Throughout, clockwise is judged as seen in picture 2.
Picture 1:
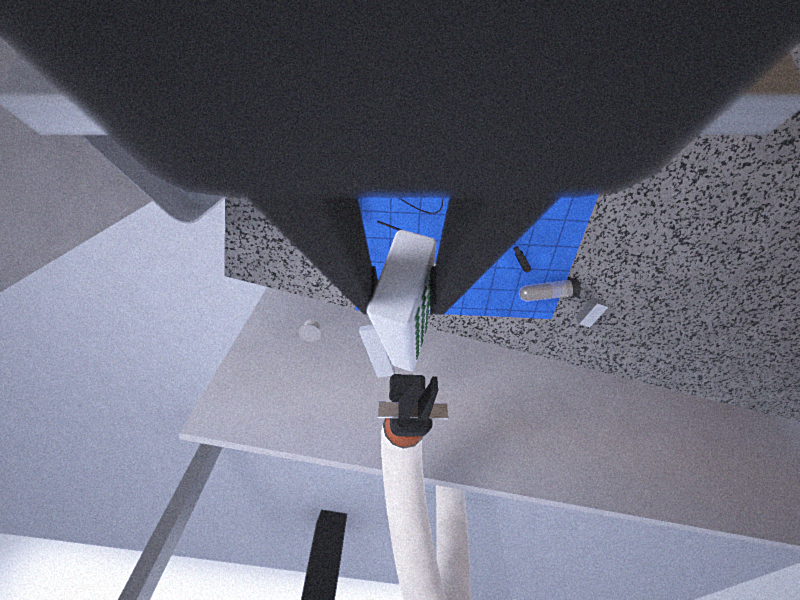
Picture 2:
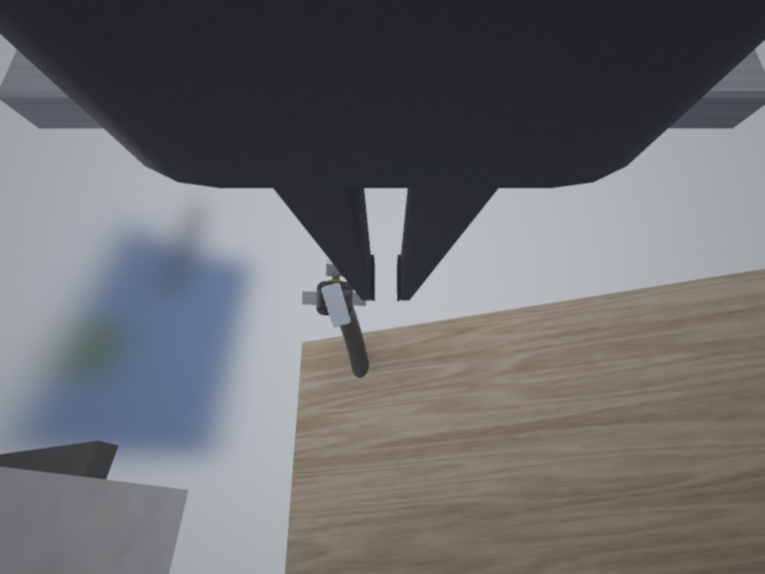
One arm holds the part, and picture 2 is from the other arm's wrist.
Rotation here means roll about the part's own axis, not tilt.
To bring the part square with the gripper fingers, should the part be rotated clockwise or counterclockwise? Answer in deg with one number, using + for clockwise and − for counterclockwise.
18
